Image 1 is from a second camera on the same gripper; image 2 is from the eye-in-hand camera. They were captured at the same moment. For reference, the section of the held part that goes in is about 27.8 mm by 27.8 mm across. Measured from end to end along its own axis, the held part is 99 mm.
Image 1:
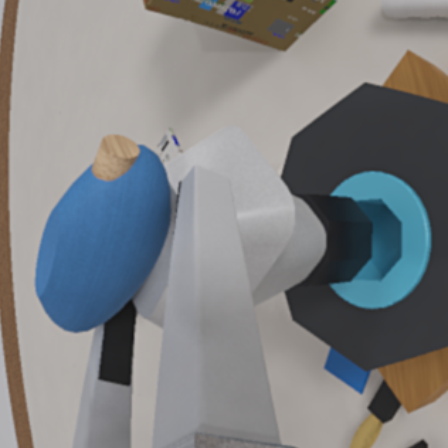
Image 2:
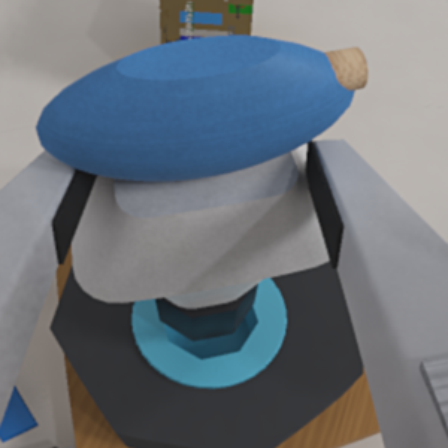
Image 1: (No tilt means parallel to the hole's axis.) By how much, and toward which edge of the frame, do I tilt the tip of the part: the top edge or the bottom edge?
2° toward the bottom edge
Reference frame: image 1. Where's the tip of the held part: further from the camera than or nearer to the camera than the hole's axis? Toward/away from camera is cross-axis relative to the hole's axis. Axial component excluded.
Further
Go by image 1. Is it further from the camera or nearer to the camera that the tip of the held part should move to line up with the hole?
Nearer
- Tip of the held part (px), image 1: [340, 238]
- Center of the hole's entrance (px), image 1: [367, 239]
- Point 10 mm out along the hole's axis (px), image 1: [349, 239]
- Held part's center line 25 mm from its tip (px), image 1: [287, 240]
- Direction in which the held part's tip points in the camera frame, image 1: [0.71, -0.13, 0.69]
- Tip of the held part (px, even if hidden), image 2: [203, 297]
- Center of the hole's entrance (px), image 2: [209, 316]
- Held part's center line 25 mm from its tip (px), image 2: [203, 262]
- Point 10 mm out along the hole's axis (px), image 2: [210, 304]
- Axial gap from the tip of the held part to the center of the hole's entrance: 1.20 cm
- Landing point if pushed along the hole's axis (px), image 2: [203, 312]
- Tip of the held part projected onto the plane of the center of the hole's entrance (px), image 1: [361, 239]
